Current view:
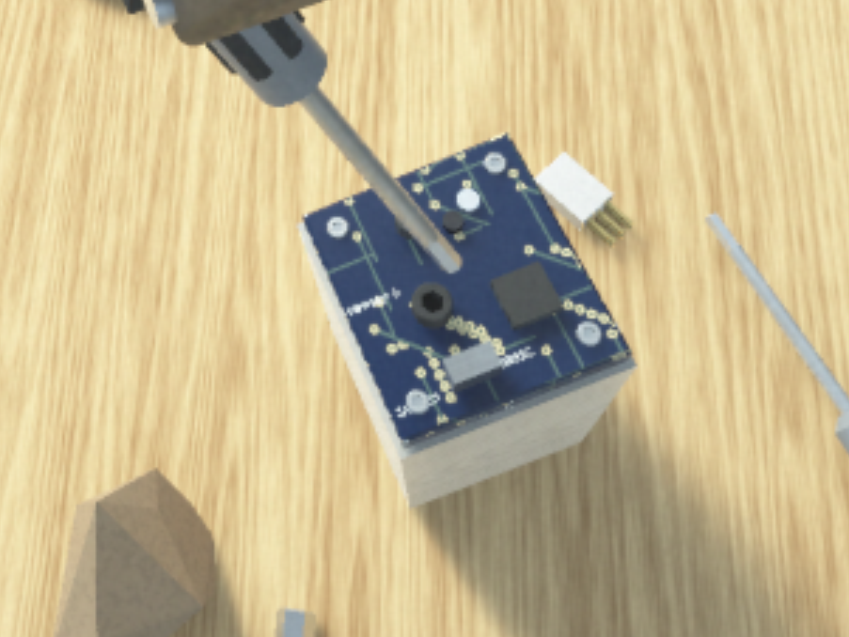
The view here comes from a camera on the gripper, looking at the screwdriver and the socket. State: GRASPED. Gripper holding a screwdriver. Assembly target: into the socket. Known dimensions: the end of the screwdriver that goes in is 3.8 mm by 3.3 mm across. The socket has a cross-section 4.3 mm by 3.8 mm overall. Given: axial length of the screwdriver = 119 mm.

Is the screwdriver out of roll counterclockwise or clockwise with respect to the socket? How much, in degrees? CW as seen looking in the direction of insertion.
Can't tell exactly from this view: somewhere between 7° clockwise and 25° counterclockwise. I'd look again from closer, or from another side.

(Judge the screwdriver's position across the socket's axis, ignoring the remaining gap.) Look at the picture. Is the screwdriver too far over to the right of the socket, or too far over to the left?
right

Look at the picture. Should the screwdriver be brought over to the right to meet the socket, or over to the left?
left

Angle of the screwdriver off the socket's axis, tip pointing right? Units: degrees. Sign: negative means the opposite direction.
+21

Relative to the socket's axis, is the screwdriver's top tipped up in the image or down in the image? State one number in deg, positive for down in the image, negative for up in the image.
-15

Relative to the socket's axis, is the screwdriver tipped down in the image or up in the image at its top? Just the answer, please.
up

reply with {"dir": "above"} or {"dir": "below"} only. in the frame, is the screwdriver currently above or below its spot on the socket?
{"dir": "above"}

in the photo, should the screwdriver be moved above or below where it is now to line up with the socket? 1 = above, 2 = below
2

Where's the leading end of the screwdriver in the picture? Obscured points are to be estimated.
(451, 264)

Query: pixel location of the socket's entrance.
(432, 301)

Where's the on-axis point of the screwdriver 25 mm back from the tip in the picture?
(388, 189)

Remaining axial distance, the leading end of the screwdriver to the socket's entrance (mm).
Hard to tell from nearly end-on: probably 3 to 27 mm. A look from the side would help.

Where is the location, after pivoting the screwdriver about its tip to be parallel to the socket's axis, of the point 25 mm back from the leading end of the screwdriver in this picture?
(453, 219)

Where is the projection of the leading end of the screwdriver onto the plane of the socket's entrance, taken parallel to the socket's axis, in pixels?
(450, 292)

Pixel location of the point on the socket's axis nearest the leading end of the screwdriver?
(432, 274)

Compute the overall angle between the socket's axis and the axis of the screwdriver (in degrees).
26
